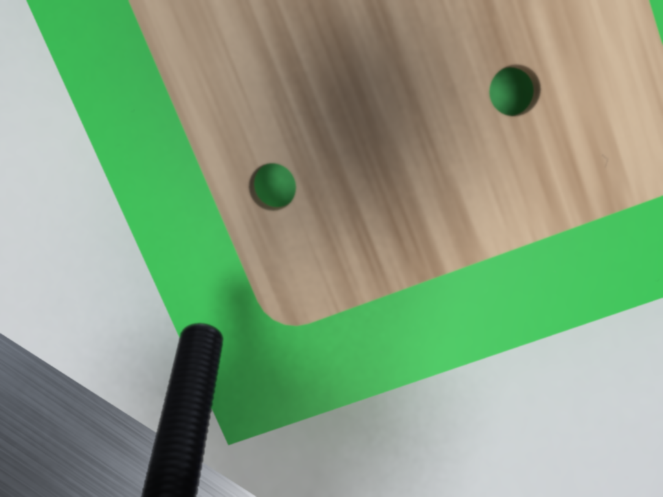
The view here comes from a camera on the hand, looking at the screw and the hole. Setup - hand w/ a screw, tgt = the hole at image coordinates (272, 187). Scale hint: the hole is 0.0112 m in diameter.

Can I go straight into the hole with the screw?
No. Swing the screw's tail end 4 degrees to the left and 28 degrees toward the top of the picture, pivoting on its tip. Shift the screw 14.7 mm to the right and 33.0 mm toward the top of the picture. Then guide it straight in.
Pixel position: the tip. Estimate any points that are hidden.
(202, 337)
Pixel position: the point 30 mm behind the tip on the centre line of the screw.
(178, 453)
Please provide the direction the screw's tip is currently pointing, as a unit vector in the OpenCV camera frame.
[-0.01, -0.62, 0.78]
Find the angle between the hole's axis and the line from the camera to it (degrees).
11 degrees
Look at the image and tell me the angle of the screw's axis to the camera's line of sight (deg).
48 degrees
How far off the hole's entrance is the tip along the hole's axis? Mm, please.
Hard to tell when looking along the axis: about 3 to 19 mm. A side view would settle it.
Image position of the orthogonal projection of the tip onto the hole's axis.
(262, 192)
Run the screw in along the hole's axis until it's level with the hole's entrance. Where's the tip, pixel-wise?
(215, 320)
